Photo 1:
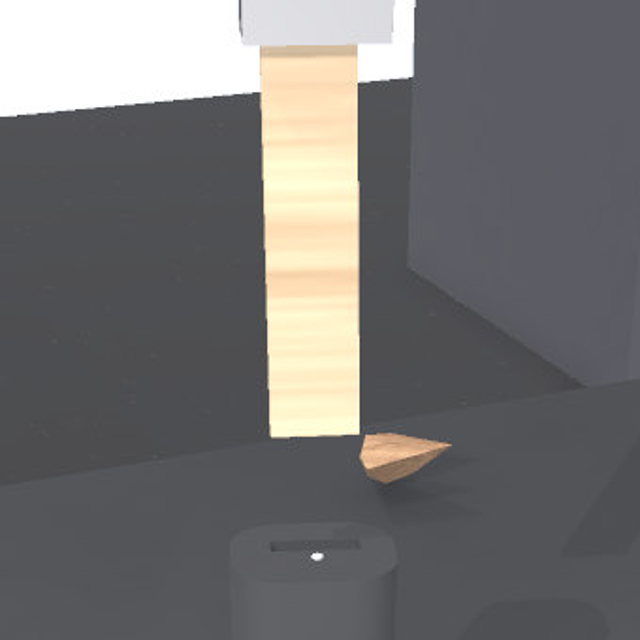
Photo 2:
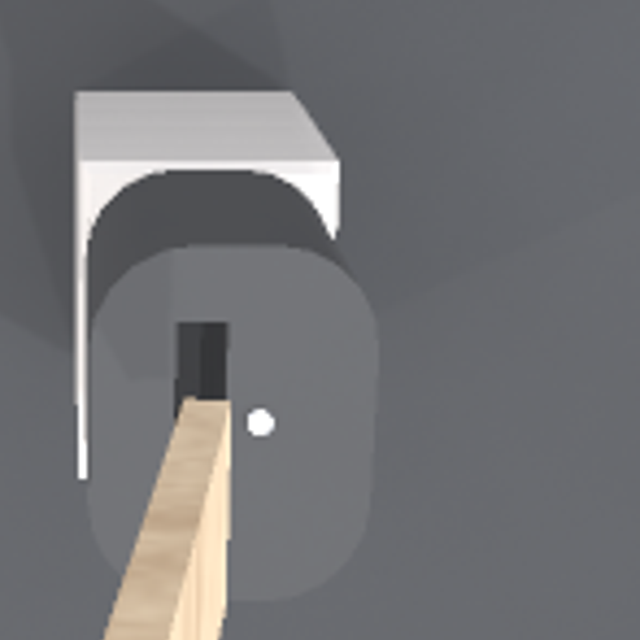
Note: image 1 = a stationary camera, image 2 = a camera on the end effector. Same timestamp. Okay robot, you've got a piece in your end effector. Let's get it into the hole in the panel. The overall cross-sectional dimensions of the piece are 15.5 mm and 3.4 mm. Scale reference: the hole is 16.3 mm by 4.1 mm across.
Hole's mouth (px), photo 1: (315, 545)
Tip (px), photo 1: (314, 434)
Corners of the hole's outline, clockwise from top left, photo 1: (269, 541), (358, 538), (361, 548), (270, 552)
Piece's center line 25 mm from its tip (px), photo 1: (312, 290)
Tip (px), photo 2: (205, 503)
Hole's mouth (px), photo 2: (199, 422)
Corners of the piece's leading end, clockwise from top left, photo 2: (184, 398), (231, 400), (225, 604), (180, 602)
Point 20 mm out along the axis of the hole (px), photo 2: (215, 497)
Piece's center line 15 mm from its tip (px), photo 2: (187, 573)
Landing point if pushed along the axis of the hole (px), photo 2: (190, 422)
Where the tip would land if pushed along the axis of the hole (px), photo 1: (314, 543)

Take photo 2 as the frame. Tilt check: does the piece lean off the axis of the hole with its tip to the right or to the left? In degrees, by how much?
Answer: 7.9 degrees right

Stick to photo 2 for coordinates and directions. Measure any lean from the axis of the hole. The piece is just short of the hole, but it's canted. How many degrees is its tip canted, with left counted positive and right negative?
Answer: -7.9°

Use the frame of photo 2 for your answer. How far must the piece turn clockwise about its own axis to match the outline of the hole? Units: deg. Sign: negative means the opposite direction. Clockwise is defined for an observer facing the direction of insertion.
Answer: 0.0
